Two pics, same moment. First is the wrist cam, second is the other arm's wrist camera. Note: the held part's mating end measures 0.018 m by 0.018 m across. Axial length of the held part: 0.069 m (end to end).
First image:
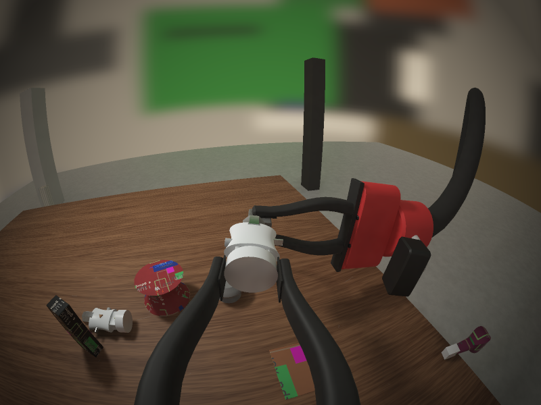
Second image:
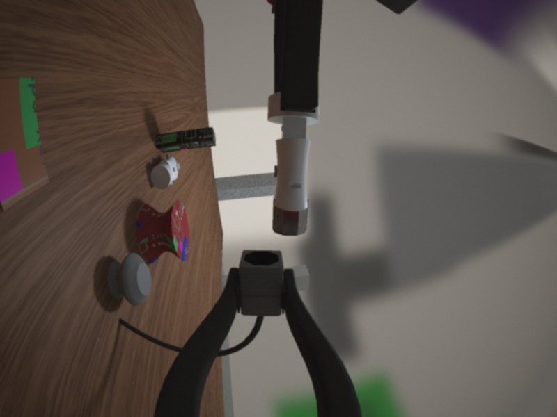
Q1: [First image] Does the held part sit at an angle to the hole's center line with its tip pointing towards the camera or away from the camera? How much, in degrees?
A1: 0 degrees
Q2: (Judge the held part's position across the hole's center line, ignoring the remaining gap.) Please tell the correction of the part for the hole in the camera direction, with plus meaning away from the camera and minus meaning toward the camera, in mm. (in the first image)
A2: +14.7 mm
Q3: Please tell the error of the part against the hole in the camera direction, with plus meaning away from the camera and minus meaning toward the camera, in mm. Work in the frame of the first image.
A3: -14.7 mm
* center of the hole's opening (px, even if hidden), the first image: (258, 232)
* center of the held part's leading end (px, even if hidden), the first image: (253, 224)
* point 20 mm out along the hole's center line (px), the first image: (258, 243)
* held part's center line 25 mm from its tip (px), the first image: (252, 238)
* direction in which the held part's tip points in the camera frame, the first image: [-0.04, -0.33, 0.94]
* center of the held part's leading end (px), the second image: (288, 230)
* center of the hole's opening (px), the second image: (261, 257)
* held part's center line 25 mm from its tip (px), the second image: (291, 184)
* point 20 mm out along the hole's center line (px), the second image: (262, 221)
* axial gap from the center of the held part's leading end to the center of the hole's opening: 13.5 mm
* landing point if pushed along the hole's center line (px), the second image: (287, 253)
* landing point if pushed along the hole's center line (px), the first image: (253, 218)
